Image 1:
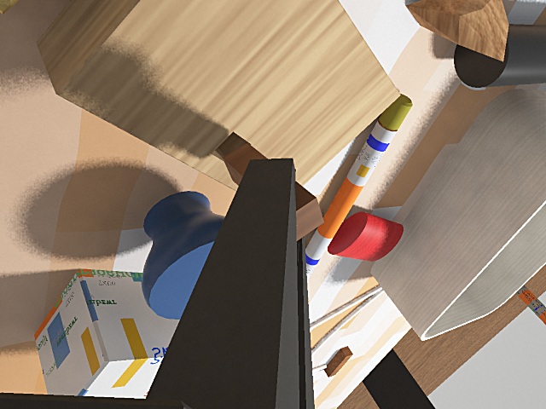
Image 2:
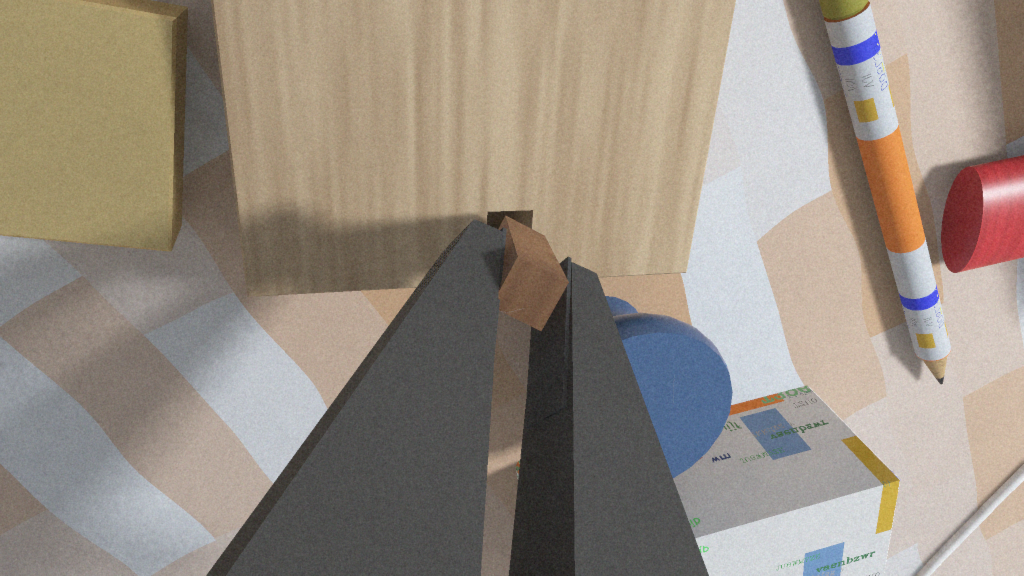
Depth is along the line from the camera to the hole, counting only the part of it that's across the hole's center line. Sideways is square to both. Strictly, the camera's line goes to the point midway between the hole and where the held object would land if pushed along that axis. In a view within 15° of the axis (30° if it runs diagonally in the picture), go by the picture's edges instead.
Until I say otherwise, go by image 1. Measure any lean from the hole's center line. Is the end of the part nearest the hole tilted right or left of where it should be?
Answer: left
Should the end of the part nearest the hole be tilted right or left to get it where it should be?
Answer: right
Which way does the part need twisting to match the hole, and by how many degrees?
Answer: Counterclockwise, 26.5°
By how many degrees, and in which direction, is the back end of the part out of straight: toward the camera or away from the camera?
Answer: 12.9°, toward the camera
